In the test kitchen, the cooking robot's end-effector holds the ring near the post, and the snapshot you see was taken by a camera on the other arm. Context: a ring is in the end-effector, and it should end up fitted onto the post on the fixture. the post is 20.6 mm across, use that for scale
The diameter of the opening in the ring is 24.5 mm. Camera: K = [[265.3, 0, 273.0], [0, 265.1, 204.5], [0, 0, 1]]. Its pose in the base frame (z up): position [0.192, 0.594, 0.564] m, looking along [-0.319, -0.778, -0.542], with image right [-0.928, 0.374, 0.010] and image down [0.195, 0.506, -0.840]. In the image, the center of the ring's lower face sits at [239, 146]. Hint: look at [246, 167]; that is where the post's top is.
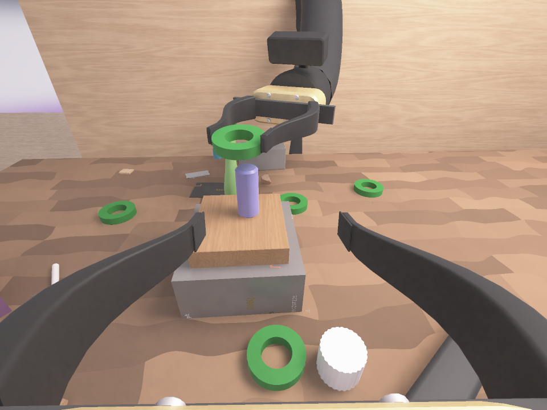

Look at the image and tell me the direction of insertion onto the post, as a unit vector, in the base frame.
[0.00, 0.00, -1.00]

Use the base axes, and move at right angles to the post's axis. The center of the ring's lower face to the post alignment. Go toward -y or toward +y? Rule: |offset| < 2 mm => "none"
+y

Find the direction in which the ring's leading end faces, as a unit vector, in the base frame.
[-0.06, -0.14, -0.99]

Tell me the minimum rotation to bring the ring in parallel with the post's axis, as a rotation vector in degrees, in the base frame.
[8, -3, 0]

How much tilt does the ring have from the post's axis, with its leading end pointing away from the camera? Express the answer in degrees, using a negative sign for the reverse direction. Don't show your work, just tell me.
9

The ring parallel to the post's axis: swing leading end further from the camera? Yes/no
No

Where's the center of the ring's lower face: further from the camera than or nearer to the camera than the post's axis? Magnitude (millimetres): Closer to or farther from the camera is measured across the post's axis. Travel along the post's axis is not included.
Further, 6.6 mm

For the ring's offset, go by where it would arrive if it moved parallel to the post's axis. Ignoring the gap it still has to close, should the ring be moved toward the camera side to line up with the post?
Yes

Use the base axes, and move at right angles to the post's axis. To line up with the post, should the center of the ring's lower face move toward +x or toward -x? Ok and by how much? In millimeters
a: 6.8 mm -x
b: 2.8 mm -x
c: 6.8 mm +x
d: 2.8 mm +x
b

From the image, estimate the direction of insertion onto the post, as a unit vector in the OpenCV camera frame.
[-0.01, 0.84, 0.54]

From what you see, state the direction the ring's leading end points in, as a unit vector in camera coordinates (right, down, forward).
[-0.01, 0.75, 0.66]

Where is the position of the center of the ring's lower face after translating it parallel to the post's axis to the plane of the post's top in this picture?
[240, 164]

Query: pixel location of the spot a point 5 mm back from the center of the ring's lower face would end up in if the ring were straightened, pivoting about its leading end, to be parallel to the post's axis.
[239, 140]
